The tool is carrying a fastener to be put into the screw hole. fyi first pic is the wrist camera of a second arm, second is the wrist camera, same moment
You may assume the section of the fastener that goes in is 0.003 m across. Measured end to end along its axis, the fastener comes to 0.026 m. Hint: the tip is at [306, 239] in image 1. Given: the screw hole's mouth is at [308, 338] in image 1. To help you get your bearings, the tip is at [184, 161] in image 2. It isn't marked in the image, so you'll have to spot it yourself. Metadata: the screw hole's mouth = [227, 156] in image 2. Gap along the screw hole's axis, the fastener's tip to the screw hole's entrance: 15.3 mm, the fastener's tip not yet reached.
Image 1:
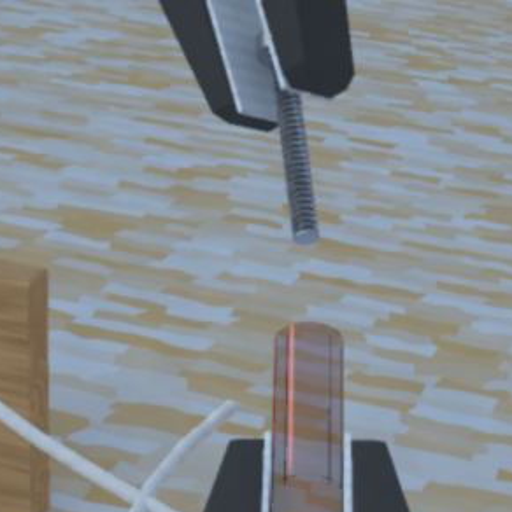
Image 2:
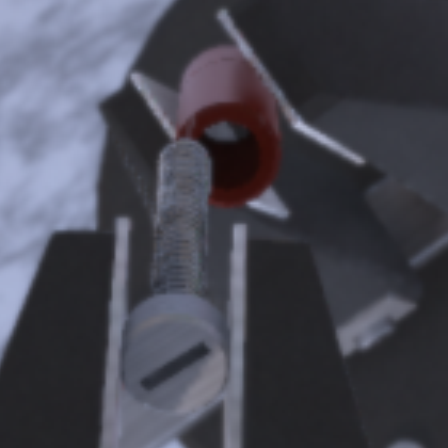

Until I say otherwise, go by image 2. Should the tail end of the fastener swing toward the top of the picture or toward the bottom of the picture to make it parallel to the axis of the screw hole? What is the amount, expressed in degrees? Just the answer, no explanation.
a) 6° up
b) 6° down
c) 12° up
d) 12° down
c
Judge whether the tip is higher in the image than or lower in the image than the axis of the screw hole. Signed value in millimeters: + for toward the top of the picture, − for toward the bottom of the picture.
2.7
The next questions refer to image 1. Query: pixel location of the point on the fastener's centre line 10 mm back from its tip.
[295, 158]
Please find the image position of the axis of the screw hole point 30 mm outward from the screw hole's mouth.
[311, 112]
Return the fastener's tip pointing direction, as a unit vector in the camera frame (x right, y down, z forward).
[0.11, 0.94, -0.33]
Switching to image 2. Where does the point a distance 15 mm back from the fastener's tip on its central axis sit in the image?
[179, 272]
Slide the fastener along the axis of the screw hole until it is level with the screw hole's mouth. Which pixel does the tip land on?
[188, 114]
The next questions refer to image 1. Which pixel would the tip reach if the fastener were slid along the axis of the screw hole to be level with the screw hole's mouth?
[304, 358]
